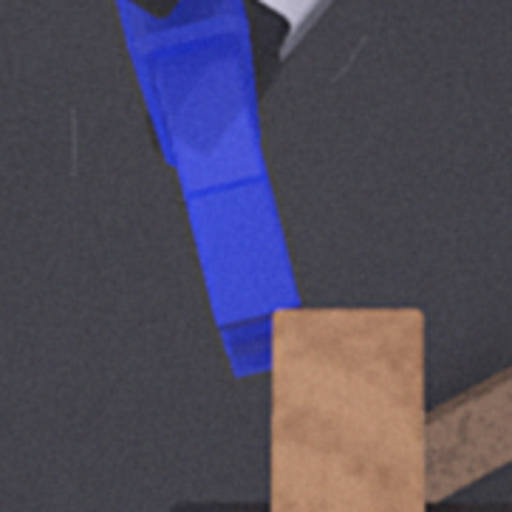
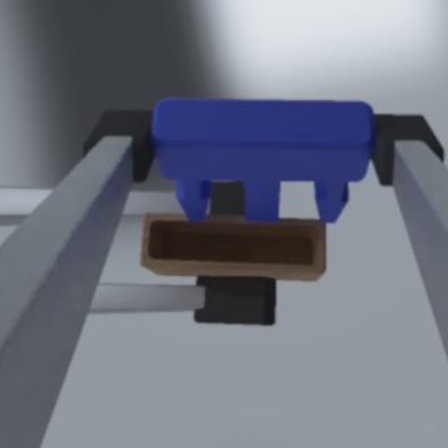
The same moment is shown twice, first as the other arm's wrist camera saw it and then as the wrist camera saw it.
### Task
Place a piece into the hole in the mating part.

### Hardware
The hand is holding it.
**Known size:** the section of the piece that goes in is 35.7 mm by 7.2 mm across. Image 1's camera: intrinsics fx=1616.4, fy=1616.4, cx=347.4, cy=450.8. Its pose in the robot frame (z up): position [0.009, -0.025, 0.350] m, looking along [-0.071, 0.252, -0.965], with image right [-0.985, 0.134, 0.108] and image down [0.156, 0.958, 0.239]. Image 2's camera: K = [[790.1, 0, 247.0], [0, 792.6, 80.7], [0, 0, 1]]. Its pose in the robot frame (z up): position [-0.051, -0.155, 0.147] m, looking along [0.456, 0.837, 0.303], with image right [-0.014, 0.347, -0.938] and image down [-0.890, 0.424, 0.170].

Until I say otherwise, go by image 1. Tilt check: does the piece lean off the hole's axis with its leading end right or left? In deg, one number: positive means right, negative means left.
14

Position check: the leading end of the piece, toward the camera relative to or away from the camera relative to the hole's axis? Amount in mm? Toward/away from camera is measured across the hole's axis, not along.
Away, 6.2 mm

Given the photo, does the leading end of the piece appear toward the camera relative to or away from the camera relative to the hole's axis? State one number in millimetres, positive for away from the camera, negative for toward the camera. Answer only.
6.2

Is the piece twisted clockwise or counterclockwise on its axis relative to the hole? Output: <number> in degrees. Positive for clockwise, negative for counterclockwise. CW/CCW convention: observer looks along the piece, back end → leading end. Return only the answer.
-1

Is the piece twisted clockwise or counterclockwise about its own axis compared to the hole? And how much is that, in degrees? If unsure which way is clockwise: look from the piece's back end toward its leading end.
Counterclockwise, 1°
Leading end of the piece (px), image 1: [264, 345]
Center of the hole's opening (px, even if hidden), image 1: [347, 347]
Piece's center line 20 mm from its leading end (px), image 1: [213, 141]
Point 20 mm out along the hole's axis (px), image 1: [347, 128]
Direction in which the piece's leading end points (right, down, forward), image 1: [0.25, 0.97, -0.08]
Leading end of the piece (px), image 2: [262, 206]
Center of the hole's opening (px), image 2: [233, 242]
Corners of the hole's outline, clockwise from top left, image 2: [150, 219], [319, 226], [318, 265], [147, 259]
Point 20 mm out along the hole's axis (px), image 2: [229, 230]
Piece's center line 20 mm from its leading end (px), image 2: [262, 166]
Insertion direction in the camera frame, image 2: [0.02, 0.31, 0.95]
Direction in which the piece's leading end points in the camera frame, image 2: [0.01, 0.53, 0.85]
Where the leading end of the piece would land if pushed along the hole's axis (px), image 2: [262, 207]
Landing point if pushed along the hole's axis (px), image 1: [264, 357]

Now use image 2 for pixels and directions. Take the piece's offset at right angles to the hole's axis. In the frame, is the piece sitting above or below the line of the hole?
Above

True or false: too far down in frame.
False

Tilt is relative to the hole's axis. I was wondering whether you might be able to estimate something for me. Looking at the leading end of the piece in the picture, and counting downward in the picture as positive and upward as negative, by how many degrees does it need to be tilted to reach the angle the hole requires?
-14°
